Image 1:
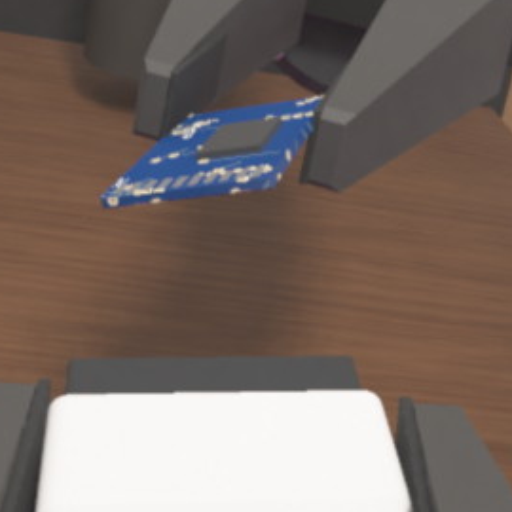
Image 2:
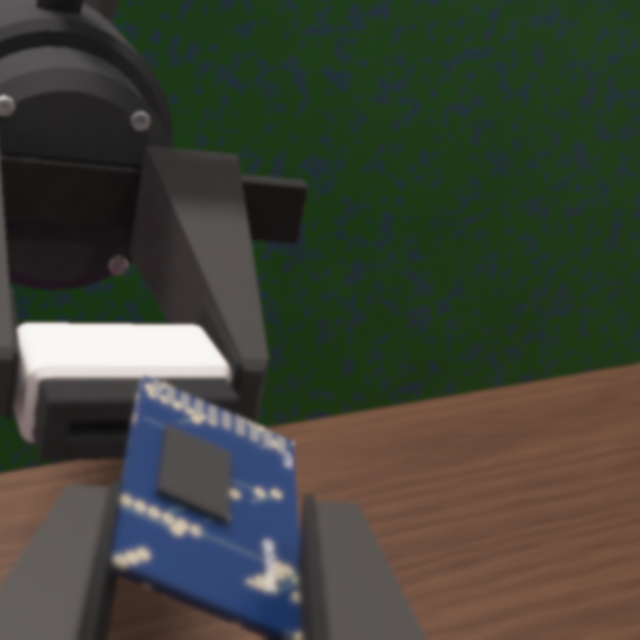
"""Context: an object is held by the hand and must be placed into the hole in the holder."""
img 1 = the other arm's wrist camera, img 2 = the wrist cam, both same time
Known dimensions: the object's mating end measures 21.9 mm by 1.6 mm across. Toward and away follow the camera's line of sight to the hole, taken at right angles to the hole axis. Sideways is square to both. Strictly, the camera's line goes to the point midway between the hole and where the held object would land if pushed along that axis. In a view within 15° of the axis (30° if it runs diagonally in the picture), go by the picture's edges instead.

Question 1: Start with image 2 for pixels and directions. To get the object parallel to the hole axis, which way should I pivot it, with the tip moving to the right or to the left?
Left
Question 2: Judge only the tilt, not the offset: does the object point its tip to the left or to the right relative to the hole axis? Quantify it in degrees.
20° right
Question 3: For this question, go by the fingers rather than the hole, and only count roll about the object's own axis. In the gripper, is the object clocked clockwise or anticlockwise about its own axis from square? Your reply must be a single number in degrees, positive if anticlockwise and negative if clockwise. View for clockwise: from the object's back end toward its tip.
-24
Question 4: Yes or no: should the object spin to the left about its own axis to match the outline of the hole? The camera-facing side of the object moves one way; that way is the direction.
Yes
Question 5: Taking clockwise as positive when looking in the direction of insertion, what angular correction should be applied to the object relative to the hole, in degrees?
-16°
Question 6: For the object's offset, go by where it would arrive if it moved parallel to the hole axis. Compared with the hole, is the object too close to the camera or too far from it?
Too close
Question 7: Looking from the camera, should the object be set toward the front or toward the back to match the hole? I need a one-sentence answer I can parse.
It should be set toward the back.
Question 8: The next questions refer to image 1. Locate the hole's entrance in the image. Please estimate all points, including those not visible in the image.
[210, 394]
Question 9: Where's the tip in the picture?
[184, 193]
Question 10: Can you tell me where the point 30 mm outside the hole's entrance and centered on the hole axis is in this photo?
[197, 247]
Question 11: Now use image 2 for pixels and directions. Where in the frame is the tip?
[216, 412]
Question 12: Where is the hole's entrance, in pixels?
[143, 430]
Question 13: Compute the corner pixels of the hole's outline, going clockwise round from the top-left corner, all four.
[71, 425], [214, 422], [211, 434], [69, 438]
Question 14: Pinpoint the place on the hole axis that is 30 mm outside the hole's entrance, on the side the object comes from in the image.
[207, 555]
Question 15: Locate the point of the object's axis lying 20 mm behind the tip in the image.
[211, 512]
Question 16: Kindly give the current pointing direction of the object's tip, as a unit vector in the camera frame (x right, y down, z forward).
[0.04, -0.32, 0.95]
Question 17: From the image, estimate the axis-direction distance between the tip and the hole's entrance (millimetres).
19.3
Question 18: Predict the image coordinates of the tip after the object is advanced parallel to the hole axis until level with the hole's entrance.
[174, 346]
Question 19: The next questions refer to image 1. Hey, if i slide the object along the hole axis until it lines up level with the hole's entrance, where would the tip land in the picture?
[190, 283]
